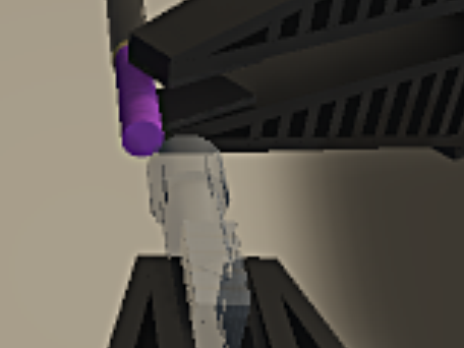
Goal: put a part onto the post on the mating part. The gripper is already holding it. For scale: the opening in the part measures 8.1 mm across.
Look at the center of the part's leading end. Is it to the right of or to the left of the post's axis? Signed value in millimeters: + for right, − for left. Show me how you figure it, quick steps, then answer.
Leading end at (184, 165), post at (142, 139)
Gap along the axis ≈ 5.0 mm
Pushed straight on, it lands at (181, 150)
Its miss has a component of 36.3 px right
Scale that way ≈ 5.63 px/mm
Offset = 36.3 / 5.63 = 6.4 mm
Final answer: 6.4
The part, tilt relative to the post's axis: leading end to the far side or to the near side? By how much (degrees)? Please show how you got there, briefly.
Leading end at (184, 165)
30 mm back along its center line: (202, 284)
If it were straight, that would be at (204, 273)
The difference has a component of 10.5 px to the far side
At about 5.1 px/mm, that's 10.5 / 5.1 = 2.1 mm
Its rear end leans asin(2.1 / 30) = 4° that way, so its leading end points to the near side
Final answer: near side, 4°
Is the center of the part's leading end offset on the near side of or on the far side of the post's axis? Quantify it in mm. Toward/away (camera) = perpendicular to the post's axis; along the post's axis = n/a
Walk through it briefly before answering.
Leading end at (184, 165), post at (142, 139)
Gap along the axis ≈ 5.0 mm
Pushed straight on, it lands at (181, 150)
Its miss has a component of 17.7 px to the far side
Scale that way ≈ 4.81 px/mm
Offset = 17.7 / 4.81 = 3.7 mm
Final answer: far side, 3.7 mm
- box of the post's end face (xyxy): [121, 120, 163, 157]
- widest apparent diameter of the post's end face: 42 px
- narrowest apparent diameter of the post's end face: 36 px
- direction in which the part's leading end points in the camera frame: [-0.02, -0.68, 0.73]
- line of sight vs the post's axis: 31°
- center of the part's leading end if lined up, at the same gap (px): (144, 154)
